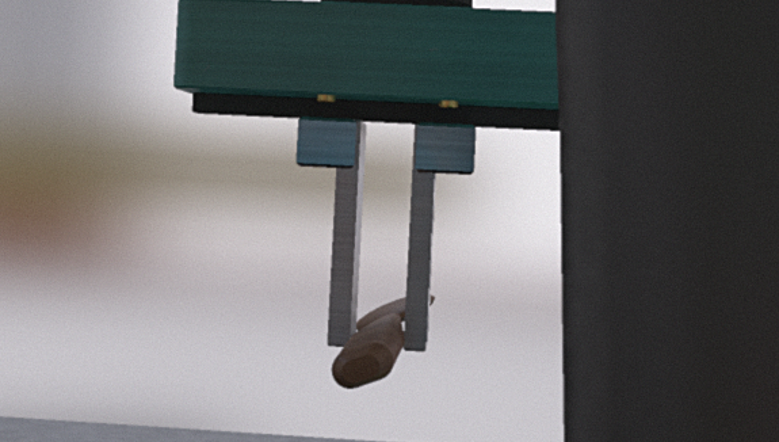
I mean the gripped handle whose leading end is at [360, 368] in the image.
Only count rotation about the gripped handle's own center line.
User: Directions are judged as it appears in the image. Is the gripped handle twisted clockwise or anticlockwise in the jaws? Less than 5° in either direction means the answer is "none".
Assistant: Anticlockwise
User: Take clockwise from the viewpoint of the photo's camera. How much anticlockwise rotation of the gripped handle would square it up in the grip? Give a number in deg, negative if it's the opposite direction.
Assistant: -23
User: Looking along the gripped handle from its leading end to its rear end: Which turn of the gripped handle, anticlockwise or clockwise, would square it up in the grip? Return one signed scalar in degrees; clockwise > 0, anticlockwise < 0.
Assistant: 23
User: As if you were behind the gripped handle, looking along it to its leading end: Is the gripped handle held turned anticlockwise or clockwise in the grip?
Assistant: Clockwise
